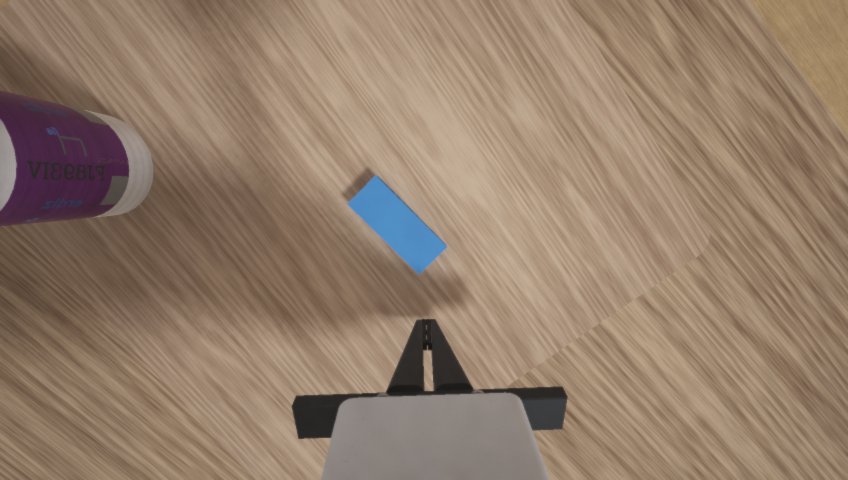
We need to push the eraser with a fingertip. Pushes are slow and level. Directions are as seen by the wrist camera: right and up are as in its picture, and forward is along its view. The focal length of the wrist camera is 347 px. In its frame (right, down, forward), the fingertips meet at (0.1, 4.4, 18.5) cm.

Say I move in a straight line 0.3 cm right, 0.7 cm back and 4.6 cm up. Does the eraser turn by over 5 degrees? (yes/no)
yes
